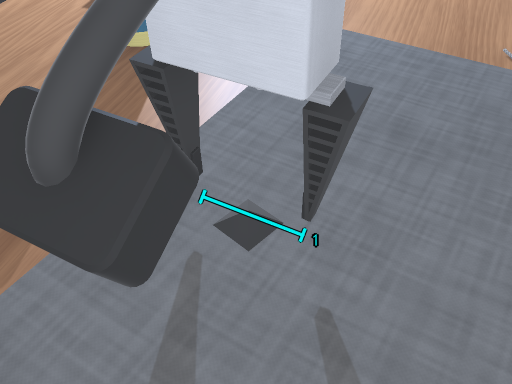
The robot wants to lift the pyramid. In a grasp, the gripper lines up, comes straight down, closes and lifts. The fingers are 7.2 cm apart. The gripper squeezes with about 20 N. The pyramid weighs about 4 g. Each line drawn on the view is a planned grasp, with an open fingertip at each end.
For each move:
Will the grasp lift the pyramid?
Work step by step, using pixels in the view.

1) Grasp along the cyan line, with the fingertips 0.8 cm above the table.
Open fingertips: (202, 196) and (302, 235)
Way in: clear.
The fingers overlap it by 0.5 cm from their tips.
They meet a corner or a slope.
That's too steep for friction to hold.
Answer: No.
